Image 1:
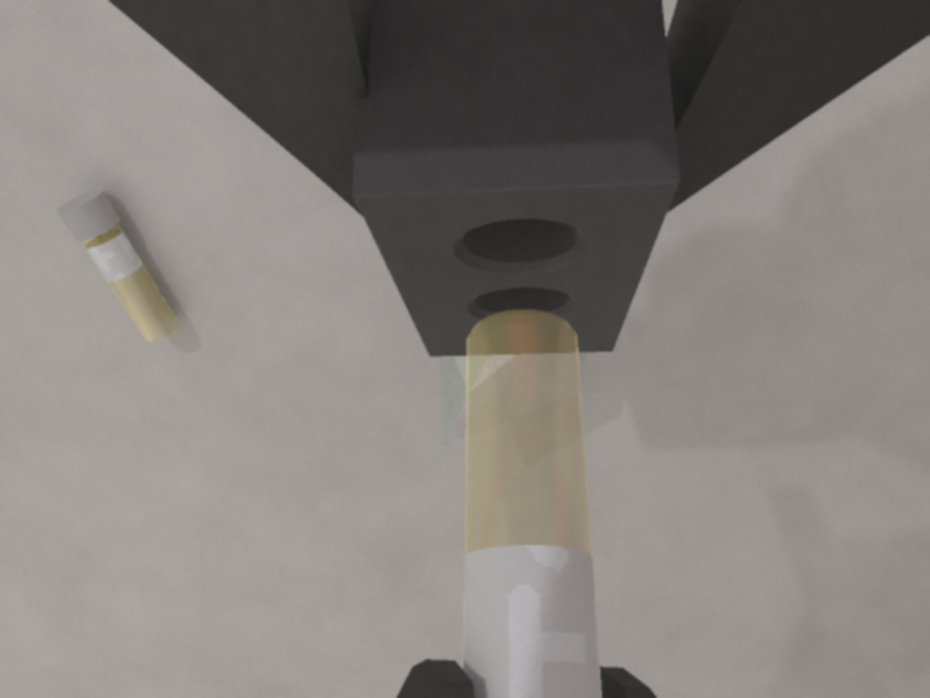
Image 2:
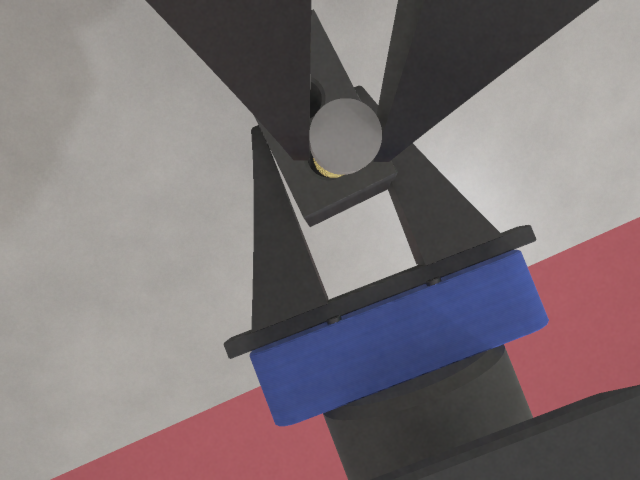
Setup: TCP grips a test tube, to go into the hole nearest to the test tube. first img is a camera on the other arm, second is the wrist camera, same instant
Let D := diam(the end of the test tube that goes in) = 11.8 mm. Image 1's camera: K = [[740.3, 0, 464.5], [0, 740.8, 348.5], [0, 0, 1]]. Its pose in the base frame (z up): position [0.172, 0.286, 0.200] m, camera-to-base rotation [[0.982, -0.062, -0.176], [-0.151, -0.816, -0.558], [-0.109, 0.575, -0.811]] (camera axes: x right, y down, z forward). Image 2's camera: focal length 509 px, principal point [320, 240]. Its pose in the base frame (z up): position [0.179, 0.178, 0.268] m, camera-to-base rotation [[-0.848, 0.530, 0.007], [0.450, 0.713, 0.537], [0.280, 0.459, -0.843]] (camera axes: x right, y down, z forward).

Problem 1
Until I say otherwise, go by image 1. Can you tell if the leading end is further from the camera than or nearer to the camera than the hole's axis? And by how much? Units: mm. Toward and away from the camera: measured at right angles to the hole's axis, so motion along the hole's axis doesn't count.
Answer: nearer, 4.3 mm
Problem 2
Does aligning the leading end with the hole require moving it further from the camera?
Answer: yes
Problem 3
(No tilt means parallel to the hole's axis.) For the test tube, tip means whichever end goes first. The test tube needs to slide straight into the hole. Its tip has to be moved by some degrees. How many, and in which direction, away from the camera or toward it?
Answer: 11 degrees, toward the camera.
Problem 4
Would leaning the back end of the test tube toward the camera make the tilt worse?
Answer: Yes
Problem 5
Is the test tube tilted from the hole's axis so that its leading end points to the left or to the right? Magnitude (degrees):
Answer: 0°
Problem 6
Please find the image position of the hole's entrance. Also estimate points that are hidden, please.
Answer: [520, 249]
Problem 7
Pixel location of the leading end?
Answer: [521, 334]
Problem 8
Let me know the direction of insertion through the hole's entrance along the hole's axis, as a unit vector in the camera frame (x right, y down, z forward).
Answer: [-0.01, -0.96, 0.28]
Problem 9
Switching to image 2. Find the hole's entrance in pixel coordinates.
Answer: [328, 155]
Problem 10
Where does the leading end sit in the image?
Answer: [333, 157]
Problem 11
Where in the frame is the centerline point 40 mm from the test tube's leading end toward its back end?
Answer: [342, 140]
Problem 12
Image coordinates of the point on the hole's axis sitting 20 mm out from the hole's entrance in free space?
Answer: [325, 136]
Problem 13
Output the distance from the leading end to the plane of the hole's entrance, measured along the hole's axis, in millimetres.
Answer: 11.8 mm
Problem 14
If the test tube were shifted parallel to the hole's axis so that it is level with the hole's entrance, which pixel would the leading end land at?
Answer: [335, 166]
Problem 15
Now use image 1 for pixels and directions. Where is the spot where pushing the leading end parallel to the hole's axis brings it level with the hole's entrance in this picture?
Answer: [518, 233]
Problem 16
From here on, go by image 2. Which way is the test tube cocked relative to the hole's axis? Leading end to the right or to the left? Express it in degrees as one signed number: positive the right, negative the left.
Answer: -5
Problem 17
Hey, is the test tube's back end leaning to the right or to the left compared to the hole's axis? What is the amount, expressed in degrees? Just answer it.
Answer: right, 5°
